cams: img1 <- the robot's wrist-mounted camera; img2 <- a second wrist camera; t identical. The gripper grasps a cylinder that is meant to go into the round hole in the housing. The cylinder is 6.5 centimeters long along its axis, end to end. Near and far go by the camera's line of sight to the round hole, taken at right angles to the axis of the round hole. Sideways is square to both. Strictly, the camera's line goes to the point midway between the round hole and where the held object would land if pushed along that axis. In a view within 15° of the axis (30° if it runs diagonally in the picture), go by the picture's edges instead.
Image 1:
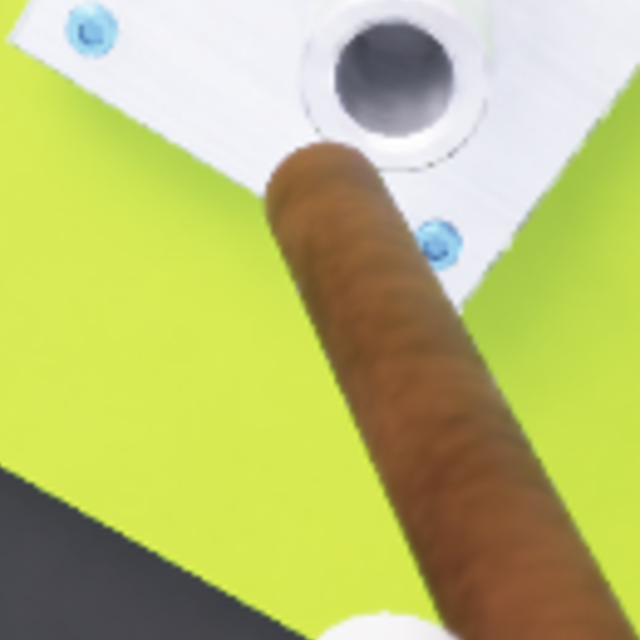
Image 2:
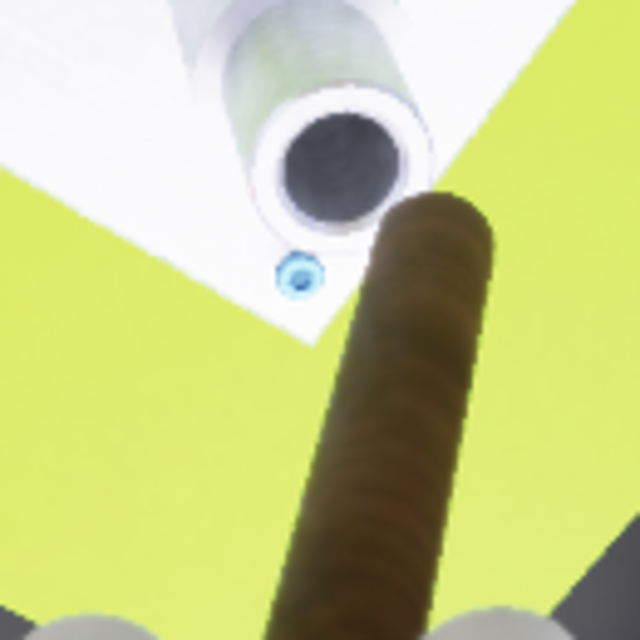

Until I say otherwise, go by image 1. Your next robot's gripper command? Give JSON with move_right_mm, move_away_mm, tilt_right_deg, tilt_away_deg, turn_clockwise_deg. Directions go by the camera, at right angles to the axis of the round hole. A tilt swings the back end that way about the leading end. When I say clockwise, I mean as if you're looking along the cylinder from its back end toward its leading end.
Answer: {"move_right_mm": 2.9, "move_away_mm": -2.1, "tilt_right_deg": -16, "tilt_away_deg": 4, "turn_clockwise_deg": 0}
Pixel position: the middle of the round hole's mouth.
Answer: (394, 84)
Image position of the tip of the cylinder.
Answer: (323, 199)
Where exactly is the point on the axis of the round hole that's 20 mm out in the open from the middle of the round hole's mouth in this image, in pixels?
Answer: (371, 210)
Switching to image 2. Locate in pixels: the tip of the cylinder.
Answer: (434, 247)
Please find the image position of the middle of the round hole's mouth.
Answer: (342, 172)
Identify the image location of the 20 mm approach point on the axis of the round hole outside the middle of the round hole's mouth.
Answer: (392, 304)
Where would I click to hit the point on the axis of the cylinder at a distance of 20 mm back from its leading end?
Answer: (398, 405)
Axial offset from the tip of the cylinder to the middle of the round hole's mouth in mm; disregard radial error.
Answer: 15.3 mm
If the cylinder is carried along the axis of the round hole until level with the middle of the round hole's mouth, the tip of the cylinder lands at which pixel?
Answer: (392, 150)
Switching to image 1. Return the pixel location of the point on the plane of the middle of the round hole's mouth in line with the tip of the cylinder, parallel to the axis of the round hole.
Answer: (344, 104)
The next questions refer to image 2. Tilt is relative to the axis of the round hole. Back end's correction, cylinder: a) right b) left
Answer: a
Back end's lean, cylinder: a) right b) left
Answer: b
